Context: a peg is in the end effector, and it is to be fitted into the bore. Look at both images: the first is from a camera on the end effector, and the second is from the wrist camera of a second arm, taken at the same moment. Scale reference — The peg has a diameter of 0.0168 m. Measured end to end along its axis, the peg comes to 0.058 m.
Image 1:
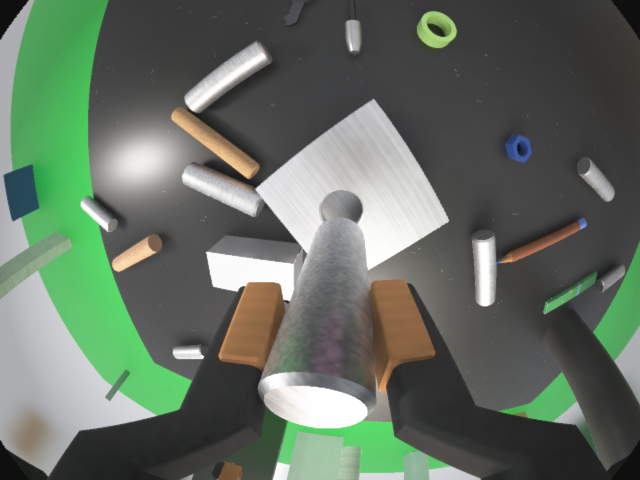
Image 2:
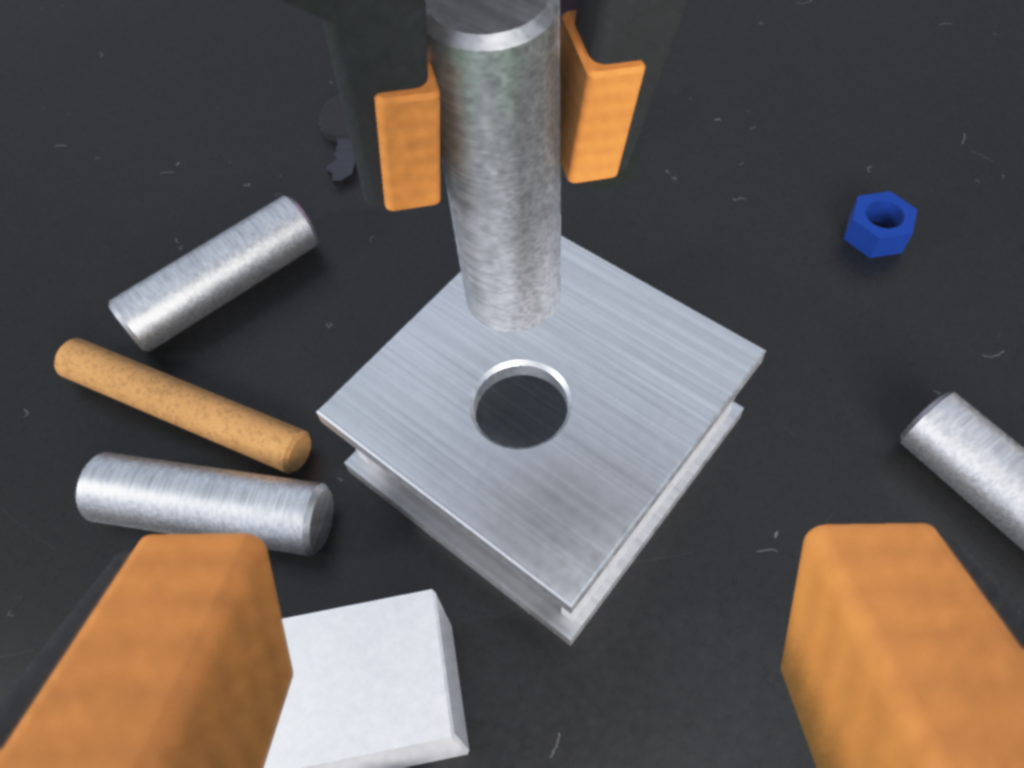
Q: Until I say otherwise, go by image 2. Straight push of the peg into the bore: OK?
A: Yes. It's lined up and straight, so push it straight in.
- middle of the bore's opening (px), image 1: (341, 211)
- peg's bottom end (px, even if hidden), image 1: (339, 240)
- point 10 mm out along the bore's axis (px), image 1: (340, 217)
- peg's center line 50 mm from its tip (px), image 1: (321, 369)
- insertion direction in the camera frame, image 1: [0.13, -0.41, 0.90]
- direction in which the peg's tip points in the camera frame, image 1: [0.13, -0.41, 0.91]
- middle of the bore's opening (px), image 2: (520, 403)
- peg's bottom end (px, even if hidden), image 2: (513, 297)
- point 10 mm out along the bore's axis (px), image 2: (518, 379)
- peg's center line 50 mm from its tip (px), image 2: (492, 51)
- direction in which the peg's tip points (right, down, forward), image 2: [0.05, 0.51, 0.86]
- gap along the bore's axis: 36.0 mm
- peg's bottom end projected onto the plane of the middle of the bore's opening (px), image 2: (522, 398)
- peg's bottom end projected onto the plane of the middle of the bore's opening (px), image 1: (343, 209)
